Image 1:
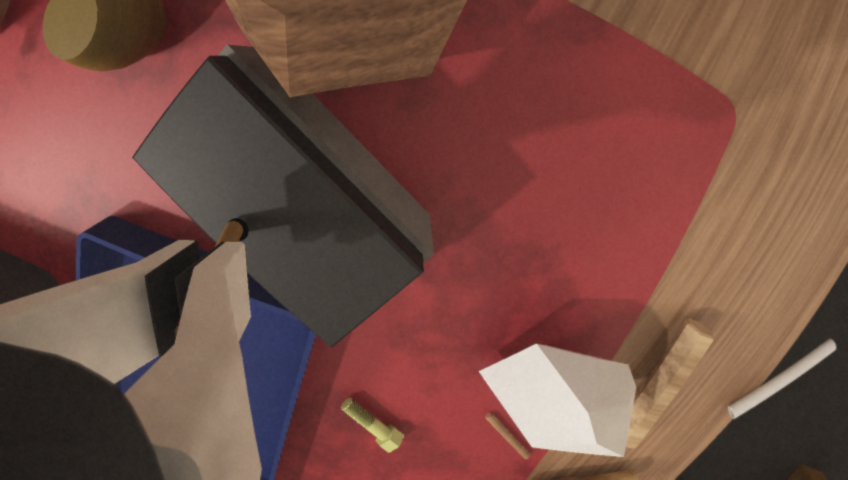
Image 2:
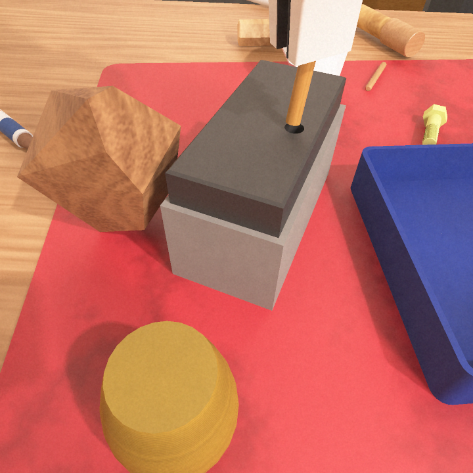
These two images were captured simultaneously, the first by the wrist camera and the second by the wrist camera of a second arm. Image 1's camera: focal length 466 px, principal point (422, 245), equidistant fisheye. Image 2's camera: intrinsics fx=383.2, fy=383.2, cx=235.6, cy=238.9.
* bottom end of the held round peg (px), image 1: (234, 229)
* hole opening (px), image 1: (237, 229)
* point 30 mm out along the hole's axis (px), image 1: (197, 270)
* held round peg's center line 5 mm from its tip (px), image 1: (230, 237)
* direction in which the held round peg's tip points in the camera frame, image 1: [-0.10, -0.51, 0.85]
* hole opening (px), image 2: (294, 127)
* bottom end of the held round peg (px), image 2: (292, 122)
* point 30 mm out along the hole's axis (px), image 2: (306, 46)
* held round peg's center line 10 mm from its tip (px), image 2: (299, 96)
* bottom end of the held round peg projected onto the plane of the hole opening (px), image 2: (291, 128)
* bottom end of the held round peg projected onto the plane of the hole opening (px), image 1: (237, 226)
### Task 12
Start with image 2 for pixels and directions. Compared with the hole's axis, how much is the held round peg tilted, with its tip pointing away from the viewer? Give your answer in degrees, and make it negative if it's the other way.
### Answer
-9
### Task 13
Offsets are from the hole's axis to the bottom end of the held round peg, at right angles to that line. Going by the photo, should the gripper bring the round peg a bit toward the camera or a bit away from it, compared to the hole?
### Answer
A bit away from the camera, 1 mm.
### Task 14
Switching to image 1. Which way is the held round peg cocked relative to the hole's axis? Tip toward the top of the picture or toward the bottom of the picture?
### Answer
up
